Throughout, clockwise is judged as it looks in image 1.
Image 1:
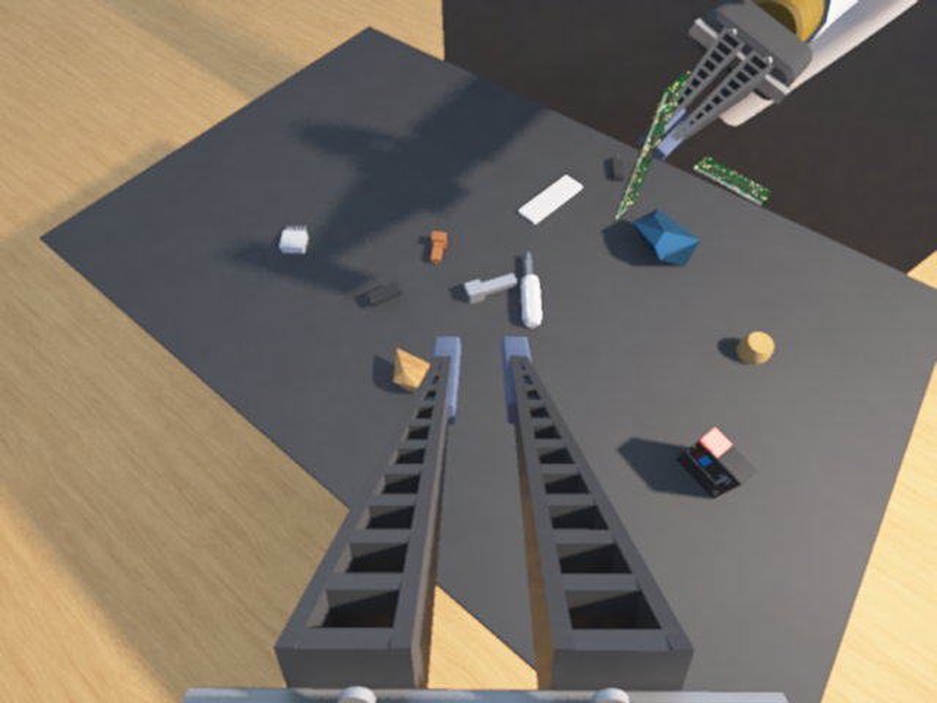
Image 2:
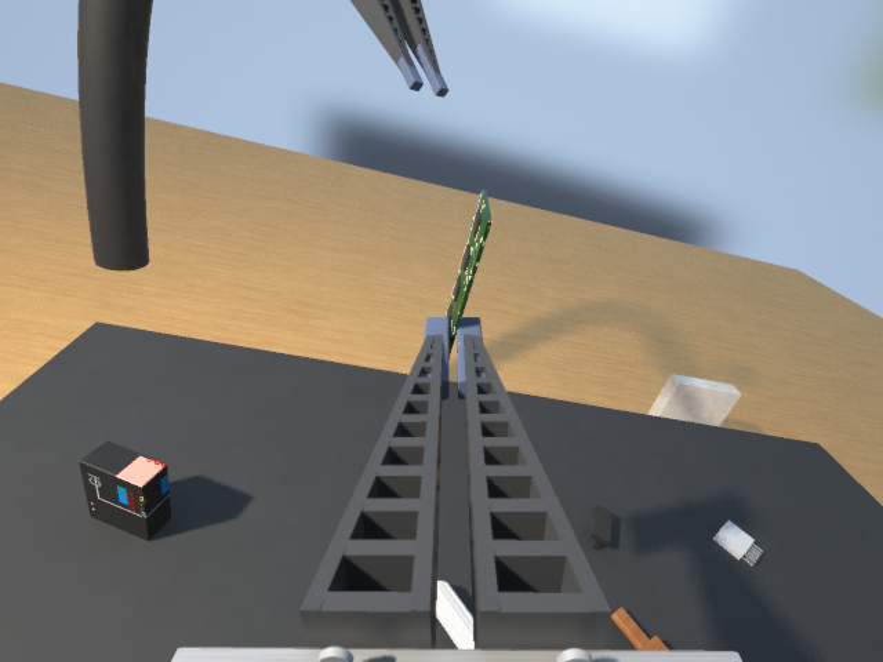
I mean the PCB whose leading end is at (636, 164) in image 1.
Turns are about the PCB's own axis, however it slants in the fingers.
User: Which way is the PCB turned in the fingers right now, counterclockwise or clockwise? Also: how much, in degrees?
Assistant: 14° counterclockwise
